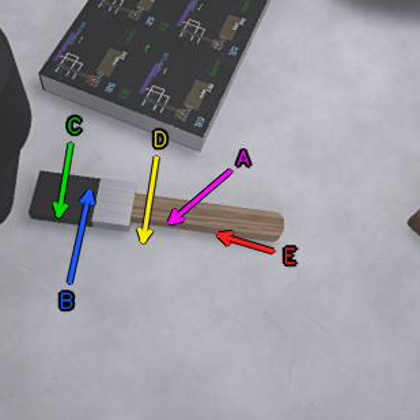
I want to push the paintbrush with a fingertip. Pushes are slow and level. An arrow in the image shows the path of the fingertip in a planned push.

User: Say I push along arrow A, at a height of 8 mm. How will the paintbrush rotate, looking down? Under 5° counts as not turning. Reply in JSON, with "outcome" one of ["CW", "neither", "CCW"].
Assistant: {"outcome": "CW"}
